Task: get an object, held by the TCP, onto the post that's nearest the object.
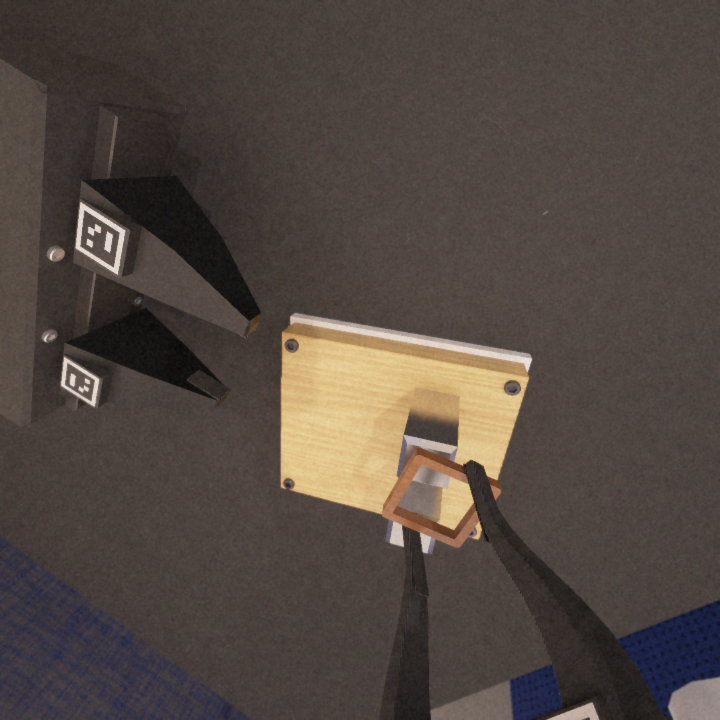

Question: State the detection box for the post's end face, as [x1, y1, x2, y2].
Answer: [401, 443, 450, 487]
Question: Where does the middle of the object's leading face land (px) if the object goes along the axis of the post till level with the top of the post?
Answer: (439, 486)
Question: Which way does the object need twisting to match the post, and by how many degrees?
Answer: Counterclockwise, 16°
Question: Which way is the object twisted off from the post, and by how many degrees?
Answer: Clockwise, 16°
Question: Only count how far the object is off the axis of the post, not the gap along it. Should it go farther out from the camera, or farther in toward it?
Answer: Farther in toward the camera, 8.2 mm.
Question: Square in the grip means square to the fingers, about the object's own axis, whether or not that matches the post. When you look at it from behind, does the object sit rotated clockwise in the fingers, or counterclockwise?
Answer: counterclockwise
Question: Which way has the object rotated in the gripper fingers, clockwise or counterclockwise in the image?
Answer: Counterclockwise
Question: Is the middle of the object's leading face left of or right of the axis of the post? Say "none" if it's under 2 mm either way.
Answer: Right
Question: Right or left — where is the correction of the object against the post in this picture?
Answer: Left
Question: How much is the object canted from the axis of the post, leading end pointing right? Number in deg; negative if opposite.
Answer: -5
